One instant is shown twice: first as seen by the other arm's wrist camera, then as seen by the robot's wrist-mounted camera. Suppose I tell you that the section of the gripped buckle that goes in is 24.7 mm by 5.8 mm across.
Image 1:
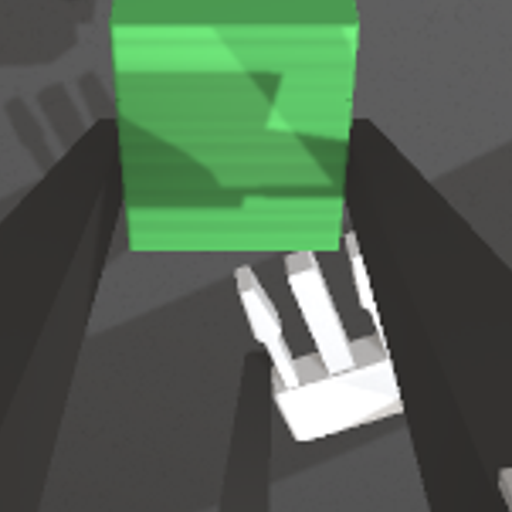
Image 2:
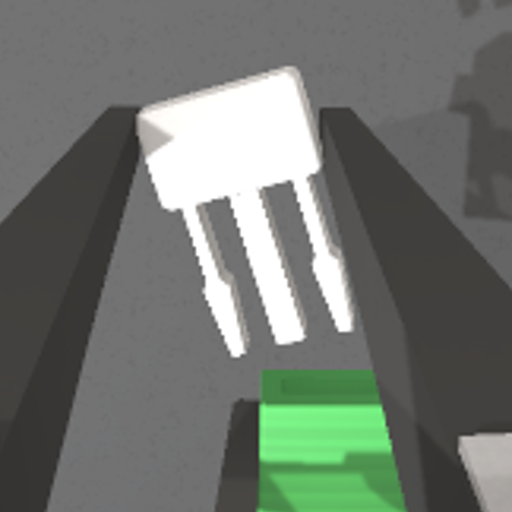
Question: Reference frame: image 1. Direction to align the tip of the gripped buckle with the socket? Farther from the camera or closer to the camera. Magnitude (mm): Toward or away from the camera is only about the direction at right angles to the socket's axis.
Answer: 0.9 mm closer
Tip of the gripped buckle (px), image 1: (298, 262)
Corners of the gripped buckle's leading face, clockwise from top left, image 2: (236, 342), (353, 315), (352, 329), (232, 356)
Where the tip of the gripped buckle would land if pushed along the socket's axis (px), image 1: (301, 219)
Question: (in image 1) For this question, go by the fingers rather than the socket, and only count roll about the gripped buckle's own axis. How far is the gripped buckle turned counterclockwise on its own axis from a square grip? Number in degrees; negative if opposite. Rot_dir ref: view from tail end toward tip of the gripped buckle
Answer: -9
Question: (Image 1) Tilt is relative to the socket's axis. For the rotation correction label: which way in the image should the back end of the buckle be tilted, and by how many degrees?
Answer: Left, 18°
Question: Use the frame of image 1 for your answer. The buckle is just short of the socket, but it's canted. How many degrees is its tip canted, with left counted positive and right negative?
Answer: +18°
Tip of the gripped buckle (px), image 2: (293, 336)
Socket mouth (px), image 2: (351, 386)
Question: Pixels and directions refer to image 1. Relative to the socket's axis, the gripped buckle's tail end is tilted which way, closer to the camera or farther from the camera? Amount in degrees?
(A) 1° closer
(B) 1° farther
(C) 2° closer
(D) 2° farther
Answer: D
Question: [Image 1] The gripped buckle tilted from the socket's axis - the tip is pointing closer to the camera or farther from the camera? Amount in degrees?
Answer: 2° closer
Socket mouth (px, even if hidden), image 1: (233, 221)
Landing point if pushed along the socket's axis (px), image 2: (291, 385)
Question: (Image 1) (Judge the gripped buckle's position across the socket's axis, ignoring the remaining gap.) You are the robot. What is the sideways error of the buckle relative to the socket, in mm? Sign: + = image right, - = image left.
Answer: +11.0 mm
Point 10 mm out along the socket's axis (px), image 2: (354, 338)
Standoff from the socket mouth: 10.1 mm
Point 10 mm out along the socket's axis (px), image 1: (233, 263)
